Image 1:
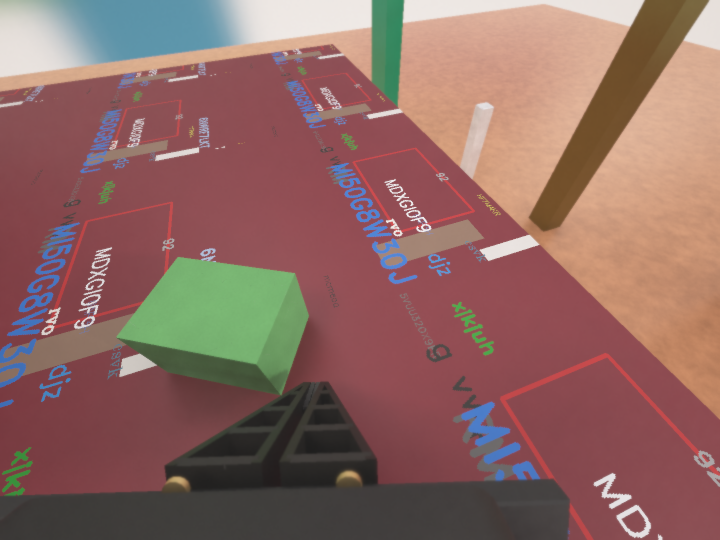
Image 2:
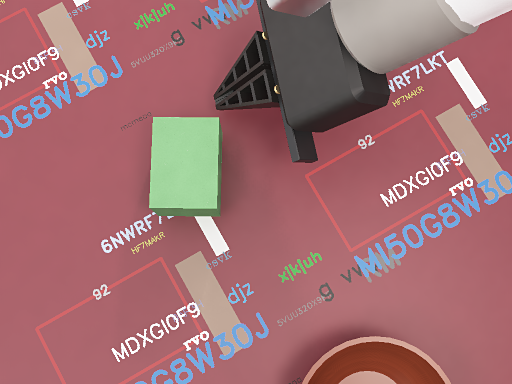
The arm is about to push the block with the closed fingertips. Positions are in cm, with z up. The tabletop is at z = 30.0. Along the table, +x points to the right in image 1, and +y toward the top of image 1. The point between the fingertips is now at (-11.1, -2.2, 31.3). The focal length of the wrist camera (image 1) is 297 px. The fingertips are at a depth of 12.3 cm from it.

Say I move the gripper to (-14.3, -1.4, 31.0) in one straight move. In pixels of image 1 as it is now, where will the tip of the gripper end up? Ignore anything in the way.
(248, 370)

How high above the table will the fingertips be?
1.0 cm

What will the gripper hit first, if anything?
The block

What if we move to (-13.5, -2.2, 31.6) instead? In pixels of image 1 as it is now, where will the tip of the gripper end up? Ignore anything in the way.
(256, 384)

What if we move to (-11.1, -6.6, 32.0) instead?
(299, 529)
